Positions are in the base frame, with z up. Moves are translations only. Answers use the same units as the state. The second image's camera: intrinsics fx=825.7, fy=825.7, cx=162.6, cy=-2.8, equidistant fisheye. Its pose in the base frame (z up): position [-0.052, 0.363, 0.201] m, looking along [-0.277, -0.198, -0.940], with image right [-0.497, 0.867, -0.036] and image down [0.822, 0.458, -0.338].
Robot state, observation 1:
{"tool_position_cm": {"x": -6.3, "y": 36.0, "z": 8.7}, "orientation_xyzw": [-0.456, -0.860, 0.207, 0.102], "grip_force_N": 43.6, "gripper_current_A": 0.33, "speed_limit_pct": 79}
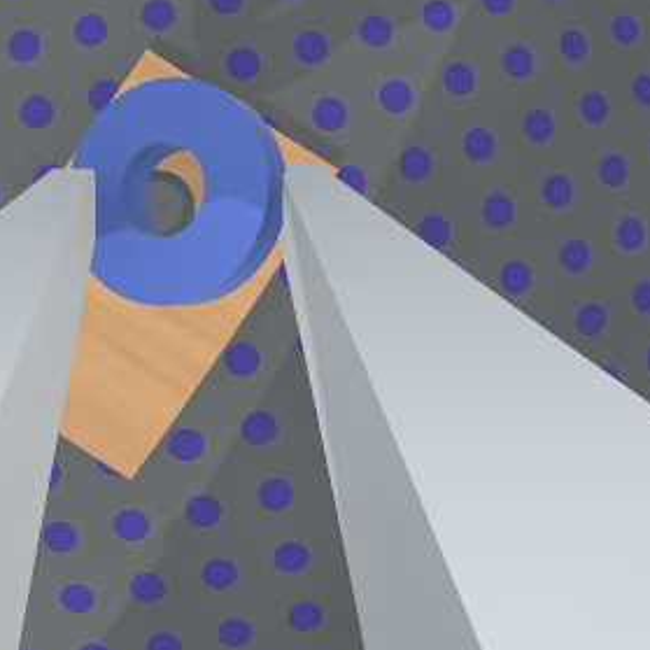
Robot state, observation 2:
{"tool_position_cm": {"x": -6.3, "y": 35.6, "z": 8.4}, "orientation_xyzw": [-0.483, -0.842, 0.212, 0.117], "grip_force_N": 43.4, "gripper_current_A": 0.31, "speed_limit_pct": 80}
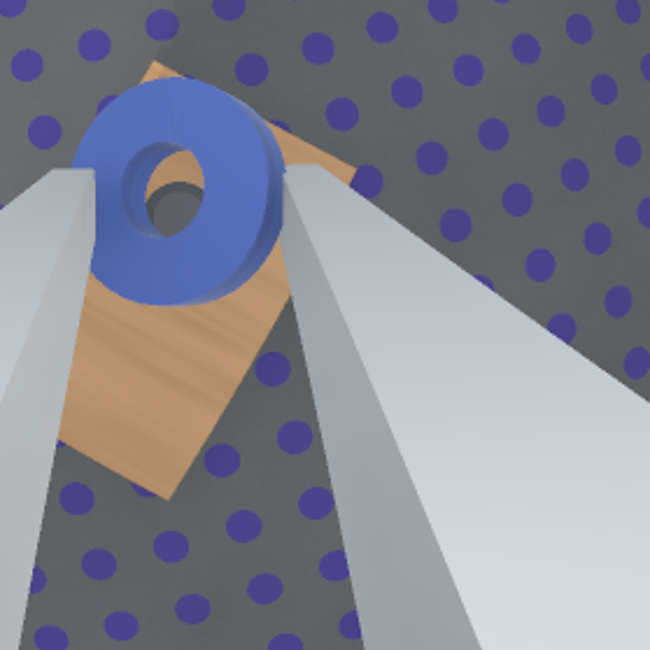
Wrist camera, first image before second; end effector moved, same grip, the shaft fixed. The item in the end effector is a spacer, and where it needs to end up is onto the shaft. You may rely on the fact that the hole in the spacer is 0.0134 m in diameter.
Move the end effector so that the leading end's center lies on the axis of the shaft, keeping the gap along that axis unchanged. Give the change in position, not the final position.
{"x": 0.2, "y": 0.0, "z": 0.0}
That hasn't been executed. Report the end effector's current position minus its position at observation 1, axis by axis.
{"x": 0.0, "y": -0.4, "z": -0.3}
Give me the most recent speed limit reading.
80%
